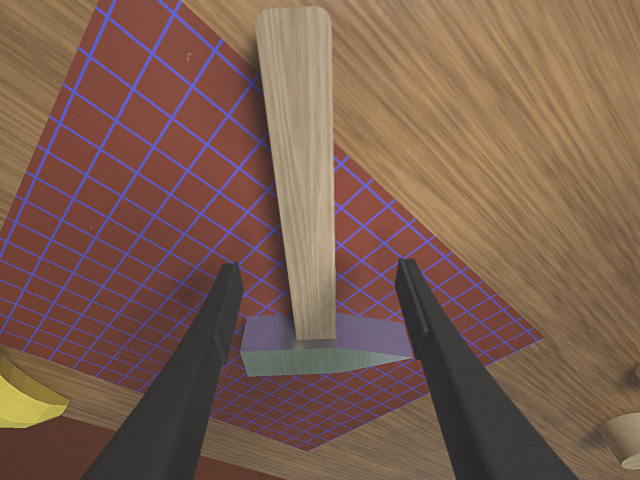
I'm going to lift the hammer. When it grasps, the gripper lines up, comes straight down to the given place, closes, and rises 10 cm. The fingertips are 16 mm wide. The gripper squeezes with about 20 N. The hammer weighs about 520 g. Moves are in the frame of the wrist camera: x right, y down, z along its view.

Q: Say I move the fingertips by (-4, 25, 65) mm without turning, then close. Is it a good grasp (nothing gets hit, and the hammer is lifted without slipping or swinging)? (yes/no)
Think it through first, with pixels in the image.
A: Open fingertips: (260, 305) and (364, 302)
Their height above the table: 9 mm
Way in: clear.
The fingers overlap it by 11 mm from their tips.
Width at the pads: 24 mm
Once gripped, the pads press on it head-on.
Weight: about 520 g
Center of mass: (311, 334), 24 mm horizontally from the middle of where it's gripped
The pads can hold that.
Answer: yes
